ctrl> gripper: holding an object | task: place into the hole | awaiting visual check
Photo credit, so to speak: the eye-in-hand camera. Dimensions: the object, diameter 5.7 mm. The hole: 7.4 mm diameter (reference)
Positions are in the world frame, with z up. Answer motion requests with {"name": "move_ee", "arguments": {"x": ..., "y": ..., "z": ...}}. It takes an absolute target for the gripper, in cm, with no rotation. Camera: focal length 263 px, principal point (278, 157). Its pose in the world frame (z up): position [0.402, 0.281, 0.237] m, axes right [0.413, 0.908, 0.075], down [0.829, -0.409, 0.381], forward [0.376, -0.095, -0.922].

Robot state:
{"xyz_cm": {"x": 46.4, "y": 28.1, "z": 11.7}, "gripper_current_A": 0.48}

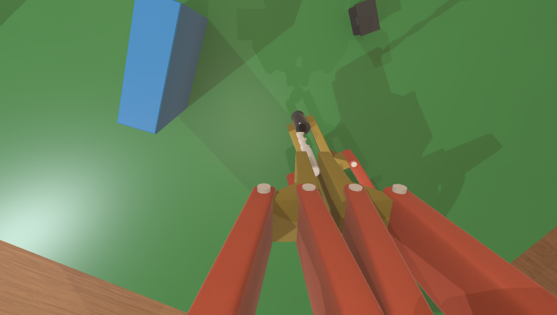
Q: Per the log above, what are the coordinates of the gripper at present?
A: {"x": 46.4, "y": 28.1, "z": 11.7}
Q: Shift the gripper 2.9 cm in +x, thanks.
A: {"name": "move_ee", "arguments": {"x": 49.3, "y": 28.1, "z": 11.7}}
